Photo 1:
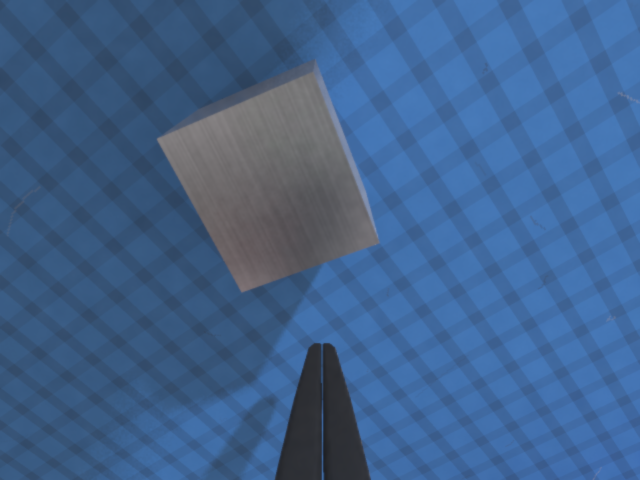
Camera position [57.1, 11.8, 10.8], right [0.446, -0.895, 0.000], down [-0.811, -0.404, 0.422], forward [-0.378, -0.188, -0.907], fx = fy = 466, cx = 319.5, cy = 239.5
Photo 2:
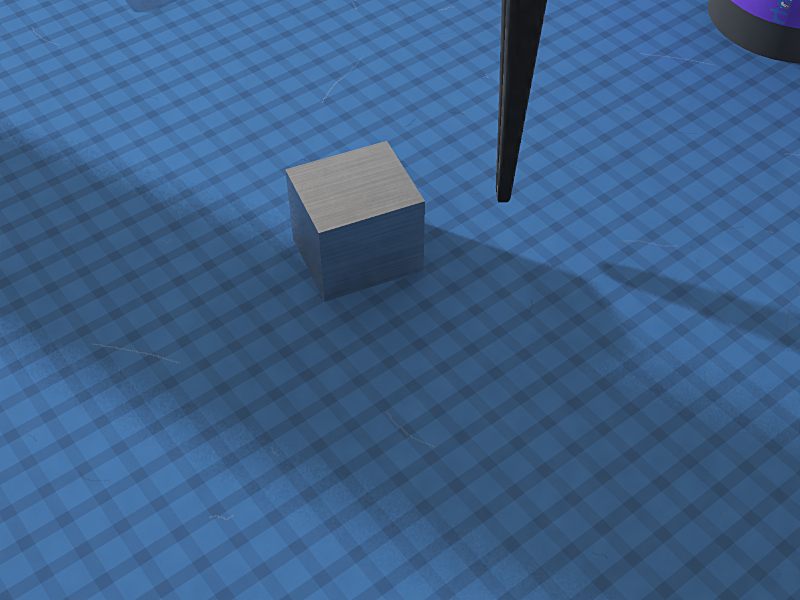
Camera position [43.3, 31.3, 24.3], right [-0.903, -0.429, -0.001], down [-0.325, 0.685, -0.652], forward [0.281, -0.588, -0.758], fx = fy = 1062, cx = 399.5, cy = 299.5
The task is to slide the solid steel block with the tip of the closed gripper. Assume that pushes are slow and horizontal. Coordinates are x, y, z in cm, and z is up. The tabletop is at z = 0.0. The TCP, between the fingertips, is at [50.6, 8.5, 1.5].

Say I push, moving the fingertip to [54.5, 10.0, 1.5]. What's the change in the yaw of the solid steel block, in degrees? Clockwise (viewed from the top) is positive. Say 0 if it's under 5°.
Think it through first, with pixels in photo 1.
The push goes from [321, 348] to [341, 188].
In photo 1, it goes mostly up.
The center of mass is at [280, 169].
The push's line passes right of the center of mass.
Pushing up, right of the center of mass, turns it counterclockwise.
Answer: -21

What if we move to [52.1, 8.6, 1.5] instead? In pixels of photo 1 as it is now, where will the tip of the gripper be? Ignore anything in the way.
[344, 300]

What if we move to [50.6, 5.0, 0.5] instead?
[431, 368]
